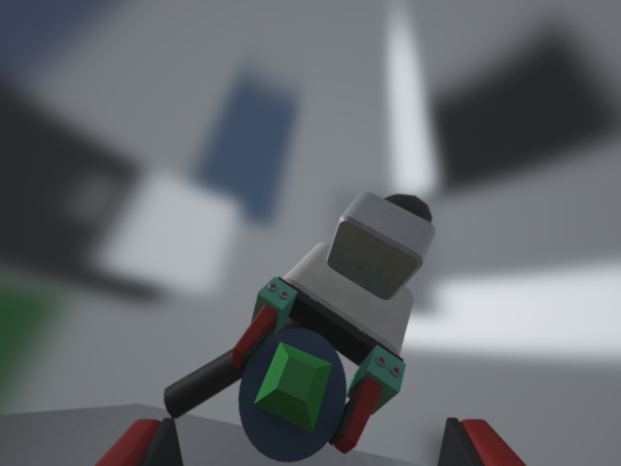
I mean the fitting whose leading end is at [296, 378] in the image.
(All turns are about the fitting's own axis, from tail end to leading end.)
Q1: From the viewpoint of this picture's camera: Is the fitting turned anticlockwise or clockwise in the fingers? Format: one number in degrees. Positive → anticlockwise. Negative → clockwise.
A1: 13

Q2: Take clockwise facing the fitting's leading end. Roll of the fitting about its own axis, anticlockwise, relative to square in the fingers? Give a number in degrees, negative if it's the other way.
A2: 13

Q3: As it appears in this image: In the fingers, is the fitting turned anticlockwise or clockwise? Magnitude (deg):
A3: anticlockwise, 13°
